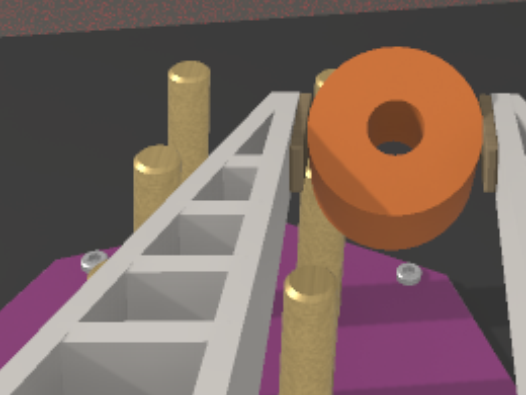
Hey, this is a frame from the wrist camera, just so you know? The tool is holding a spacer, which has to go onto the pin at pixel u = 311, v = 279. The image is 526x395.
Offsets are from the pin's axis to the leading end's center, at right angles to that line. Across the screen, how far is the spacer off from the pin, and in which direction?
13 mm to the right

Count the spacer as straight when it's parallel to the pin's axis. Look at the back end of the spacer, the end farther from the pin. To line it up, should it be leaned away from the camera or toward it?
Away

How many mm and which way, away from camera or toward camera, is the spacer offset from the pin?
16 mm away from the camera.
